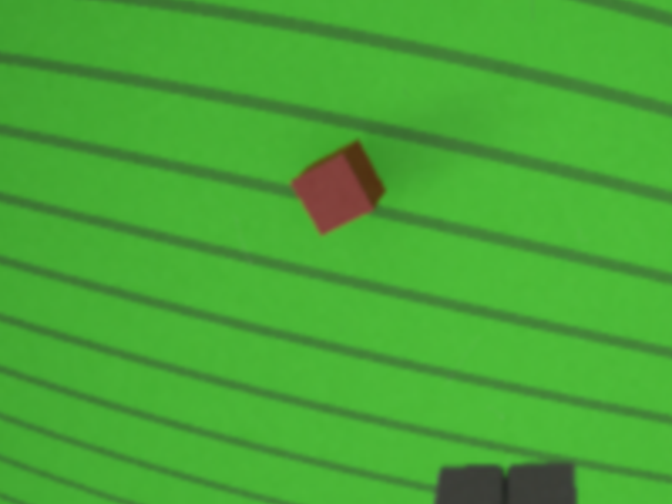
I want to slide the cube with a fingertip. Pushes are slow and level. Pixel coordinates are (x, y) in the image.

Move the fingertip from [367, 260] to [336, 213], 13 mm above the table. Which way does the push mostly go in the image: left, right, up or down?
up

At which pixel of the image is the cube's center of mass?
[339, 186]

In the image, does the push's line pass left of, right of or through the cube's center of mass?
Left of it

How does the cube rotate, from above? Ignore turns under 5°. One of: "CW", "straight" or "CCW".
CW
